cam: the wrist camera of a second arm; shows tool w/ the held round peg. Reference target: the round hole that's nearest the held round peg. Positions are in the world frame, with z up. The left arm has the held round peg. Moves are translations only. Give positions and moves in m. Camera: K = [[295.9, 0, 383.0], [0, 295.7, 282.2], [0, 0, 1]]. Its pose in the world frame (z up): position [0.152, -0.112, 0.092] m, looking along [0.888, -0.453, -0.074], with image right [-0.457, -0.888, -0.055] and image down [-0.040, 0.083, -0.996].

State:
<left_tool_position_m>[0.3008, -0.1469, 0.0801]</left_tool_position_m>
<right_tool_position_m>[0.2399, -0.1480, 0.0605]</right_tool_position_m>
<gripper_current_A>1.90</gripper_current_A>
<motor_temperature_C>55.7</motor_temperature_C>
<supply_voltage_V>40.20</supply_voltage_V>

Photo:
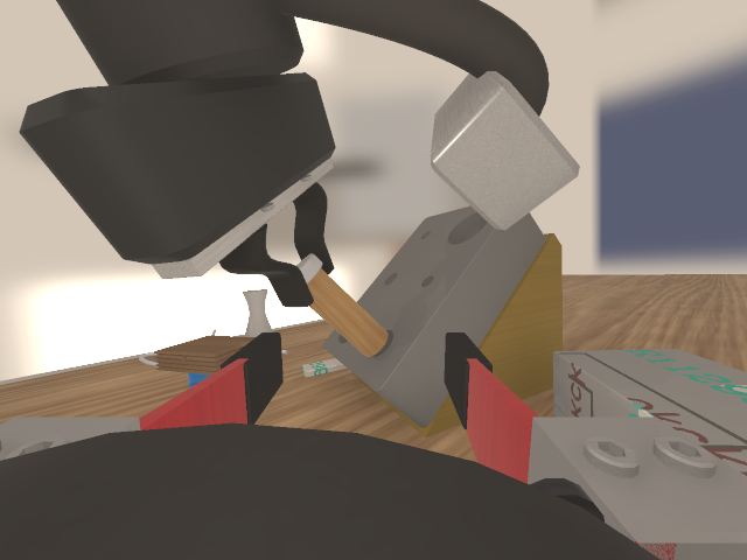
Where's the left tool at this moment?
[0.3008, -0.1469, 0.0801]
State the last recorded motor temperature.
55.7 C
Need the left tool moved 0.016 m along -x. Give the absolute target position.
[0.2848, -0.1469, 0.0801]
